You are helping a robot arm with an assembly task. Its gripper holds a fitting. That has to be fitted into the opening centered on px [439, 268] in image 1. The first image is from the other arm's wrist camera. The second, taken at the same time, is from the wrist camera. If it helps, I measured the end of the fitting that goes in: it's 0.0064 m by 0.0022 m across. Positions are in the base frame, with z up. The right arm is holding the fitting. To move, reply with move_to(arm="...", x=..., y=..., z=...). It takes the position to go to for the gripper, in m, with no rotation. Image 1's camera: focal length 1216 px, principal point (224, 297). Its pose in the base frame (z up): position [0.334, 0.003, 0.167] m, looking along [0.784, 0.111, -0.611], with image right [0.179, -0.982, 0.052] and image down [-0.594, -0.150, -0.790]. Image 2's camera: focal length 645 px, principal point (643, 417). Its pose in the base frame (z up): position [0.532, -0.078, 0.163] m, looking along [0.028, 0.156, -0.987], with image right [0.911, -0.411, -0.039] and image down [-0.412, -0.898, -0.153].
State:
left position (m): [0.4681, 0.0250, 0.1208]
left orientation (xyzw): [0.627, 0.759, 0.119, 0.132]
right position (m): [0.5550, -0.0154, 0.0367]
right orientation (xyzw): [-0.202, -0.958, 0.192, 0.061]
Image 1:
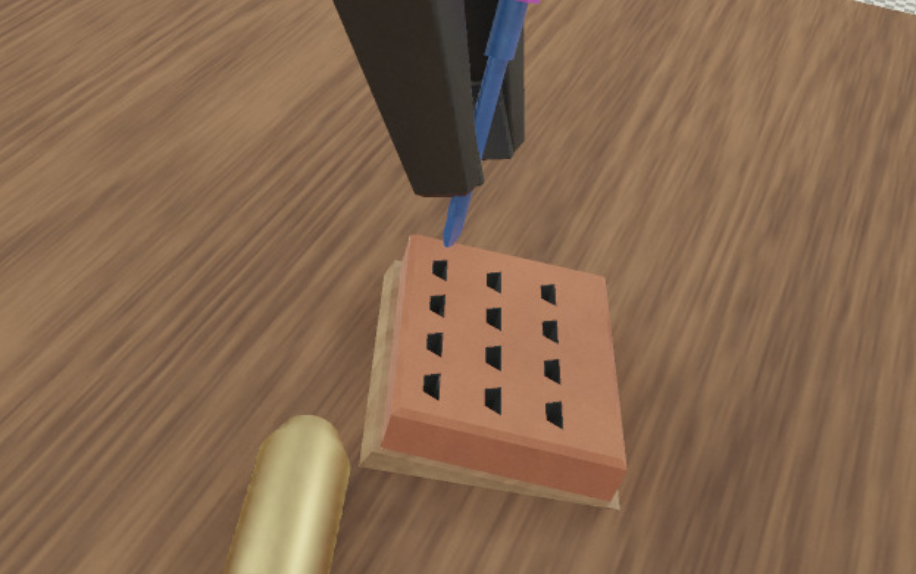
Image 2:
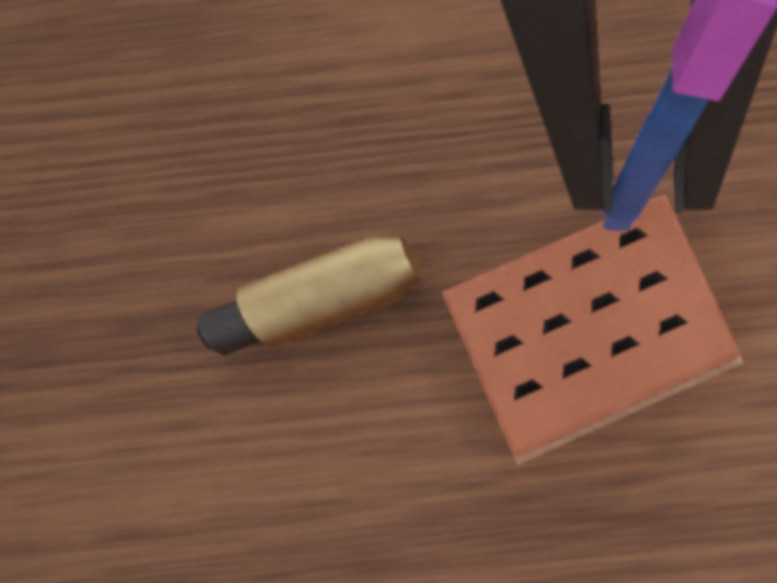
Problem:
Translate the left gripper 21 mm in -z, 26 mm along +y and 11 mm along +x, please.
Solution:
move_to(arm="left", x=0.4791, y=0.0510, z=0.0998)
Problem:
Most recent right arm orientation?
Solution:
[-0.202, -0.958, 0.192, 0.061]
